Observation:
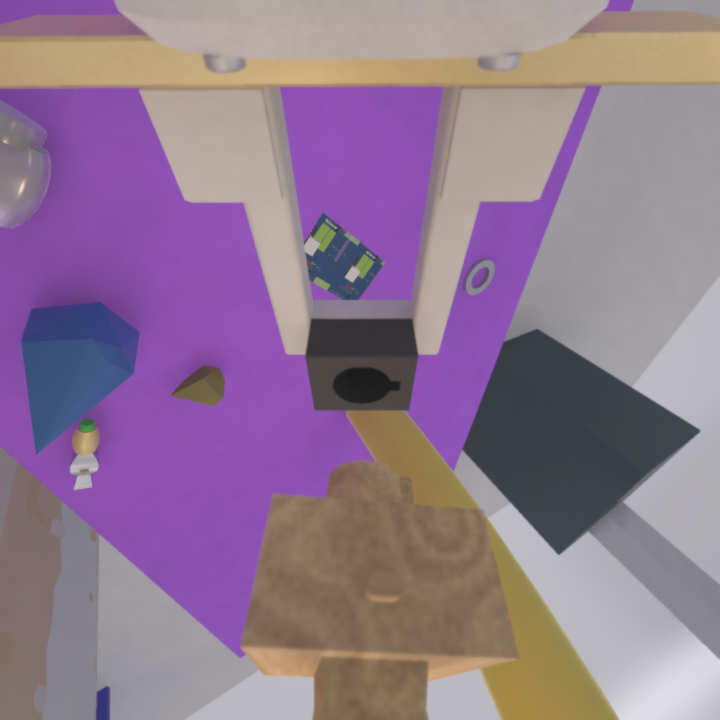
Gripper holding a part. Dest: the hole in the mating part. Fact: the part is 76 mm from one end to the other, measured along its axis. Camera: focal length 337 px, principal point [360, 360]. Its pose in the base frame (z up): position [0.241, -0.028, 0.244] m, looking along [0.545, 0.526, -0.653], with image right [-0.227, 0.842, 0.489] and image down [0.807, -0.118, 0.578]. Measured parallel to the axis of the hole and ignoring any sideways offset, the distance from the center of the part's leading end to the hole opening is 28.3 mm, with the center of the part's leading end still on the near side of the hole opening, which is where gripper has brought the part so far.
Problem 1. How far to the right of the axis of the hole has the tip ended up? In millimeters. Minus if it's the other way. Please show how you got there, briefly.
Tip at [363, 478], hole at [361, 386]
Gap along the axis ≈ 28.3 mm
Pushed straight in, it lands at [363, 387]
Its miss has a component of 1.3 px to the right
Scale that way ≈ 3.32 px/mm
Offset = 1.3 / 3.32 = 0.4 mm
=> +0.4
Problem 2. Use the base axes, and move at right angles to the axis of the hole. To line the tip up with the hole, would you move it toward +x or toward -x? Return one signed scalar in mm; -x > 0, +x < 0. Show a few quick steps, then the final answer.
Move to the right ≈ -0.4 mm, along [-0.23, 0.84, 0.49]
Move further from the camera ≈ -0.7 mm, along [0.95, 0.30, -0.07]
x: -0.4 × -0.23 + -0.7 × 0.95 = -0.6 mm
=> +0.6
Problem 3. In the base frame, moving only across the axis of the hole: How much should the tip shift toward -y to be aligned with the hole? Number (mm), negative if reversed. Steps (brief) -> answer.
Move to the right ≈ -0.4 mm, along [-0.23, 0.84, 0.49]
Move further from the camera ≈ -0.7 mm, along [0.95, 0.30, -0.07]
y: -0.4 × 0.84 + -0.7 × 0.3 = -0.5 mm
=> +0.5
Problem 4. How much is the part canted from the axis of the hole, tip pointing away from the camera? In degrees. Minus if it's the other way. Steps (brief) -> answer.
If it were straight, the part would be seen about 65° from end-on
It's seen about 63° from end-on
Its rear end leans 65 - 63 = 2° nearer to the camera, so its tip points further from the camera
=> +2
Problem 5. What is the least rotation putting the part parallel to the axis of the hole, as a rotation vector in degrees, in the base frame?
[-2, 2, 1]
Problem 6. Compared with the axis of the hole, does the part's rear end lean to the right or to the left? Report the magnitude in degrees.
1 deg left
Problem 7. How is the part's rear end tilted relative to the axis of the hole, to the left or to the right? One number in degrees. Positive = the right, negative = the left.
-1
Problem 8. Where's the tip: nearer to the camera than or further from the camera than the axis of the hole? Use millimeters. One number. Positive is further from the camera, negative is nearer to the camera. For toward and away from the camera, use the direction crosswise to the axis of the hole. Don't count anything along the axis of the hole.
+0.7
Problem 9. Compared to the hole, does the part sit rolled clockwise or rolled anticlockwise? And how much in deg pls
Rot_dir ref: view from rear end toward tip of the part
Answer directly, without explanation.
8 deg clockwise
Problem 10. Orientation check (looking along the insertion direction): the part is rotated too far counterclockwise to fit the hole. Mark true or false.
False
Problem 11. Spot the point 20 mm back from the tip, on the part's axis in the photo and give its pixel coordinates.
[362, 571]
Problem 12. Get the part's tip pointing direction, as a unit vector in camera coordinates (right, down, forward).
[0.02, -0.69, 0.73]
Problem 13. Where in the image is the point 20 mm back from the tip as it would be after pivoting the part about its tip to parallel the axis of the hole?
[363, 573]
